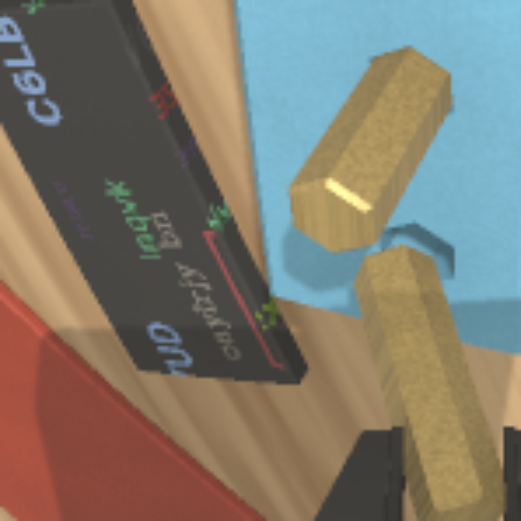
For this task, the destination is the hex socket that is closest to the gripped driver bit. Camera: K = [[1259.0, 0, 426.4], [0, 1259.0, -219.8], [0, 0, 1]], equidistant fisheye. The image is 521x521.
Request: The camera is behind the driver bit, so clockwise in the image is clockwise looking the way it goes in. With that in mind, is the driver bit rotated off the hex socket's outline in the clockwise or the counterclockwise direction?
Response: It's rotated off in the clockwise direction.
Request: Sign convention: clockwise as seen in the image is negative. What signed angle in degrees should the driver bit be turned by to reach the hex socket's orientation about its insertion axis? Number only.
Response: 18.9
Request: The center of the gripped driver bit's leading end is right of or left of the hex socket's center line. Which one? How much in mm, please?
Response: 1.7 mm left
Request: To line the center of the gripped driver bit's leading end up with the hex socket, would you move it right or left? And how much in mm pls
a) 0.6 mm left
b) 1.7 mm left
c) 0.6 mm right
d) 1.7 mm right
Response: d
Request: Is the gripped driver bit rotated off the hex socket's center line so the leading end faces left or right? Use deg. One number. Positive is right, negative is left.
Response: -33.3
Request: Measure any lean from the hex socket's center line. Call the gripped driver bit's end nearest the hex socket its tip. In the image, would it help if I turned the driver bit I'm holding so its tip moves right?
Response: Yes
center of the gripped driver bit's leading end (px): [392, 267]
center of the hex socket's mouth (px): [416, 254]
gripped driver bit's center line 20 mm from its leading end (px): [436, 416]
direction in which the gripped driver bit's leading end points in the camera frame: [-0.24, -0.49, 0.84]
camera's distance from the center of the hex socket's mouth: 14.3 cm
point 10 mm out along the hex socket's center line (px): [384, 315]
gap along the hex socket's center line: 3.1 mm
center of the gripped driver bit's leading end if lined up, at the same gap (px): [407, 272]
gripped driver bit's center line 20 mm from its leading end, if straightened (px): [321, 397]
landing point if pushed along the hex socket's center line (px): [402, 248]
